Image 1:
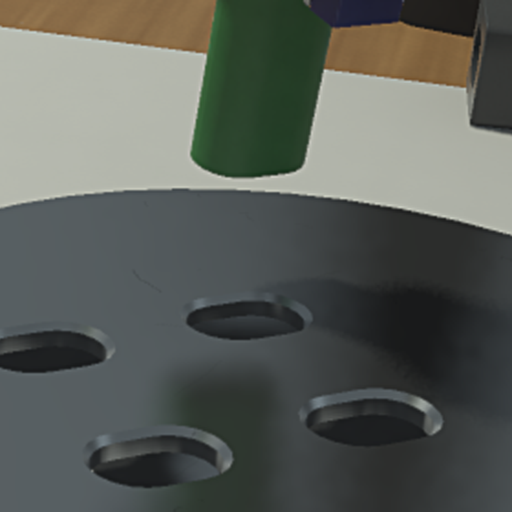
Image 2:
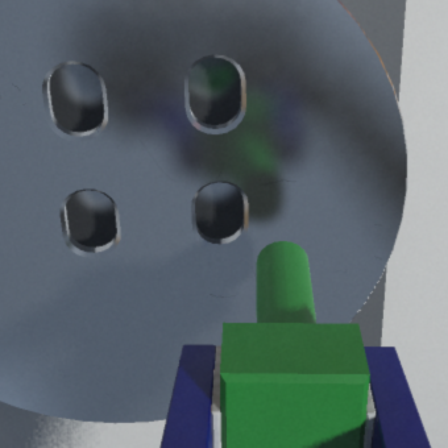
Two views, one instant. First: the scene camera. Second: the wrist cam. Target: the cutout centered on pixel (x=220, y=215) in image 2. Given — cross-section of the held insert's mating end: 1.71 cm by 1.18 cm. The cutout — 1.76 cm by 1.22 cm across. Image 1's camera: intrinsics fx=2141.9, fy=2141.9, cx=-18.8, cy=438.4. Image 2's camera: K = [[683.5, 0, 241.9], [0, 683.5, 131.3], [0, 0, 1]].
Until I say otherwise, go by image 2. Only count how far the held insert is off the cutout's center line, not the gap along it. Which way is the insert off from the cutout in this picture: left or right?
right

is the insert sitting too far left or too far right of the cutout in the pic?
too far right

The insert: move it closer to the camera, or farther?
Closer

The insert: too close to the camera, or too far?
Too far

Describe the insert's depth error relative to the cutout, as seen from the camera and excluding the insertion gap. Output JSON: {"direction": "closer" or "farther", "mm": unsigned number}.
{"direction": "farther", "mm": 7}

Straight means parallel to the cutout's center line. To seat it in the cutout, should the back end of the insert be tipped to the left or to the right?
right

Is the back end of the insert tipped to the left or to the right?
left
